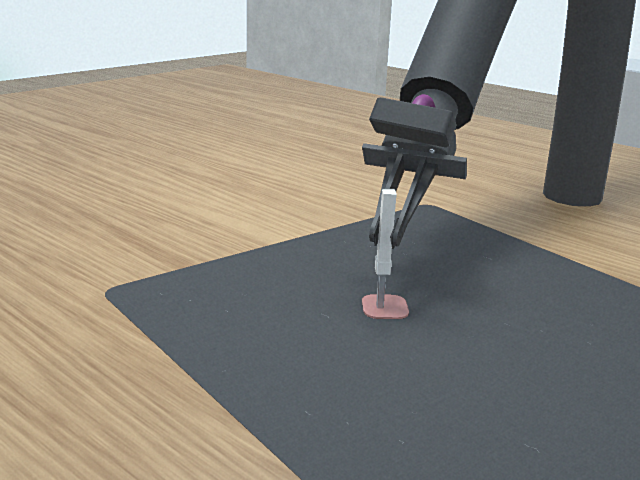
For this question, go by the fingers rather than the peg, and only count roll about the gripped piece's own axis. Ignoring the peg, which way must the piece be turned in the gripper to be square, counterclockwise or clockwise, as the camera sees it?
It must be turned clockwise in the gripper.
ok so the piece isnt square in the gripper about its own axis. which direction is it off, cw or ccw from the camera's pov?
ccw
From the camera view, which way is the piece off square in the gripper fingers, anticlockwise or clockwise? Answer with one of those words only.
anticlockwise
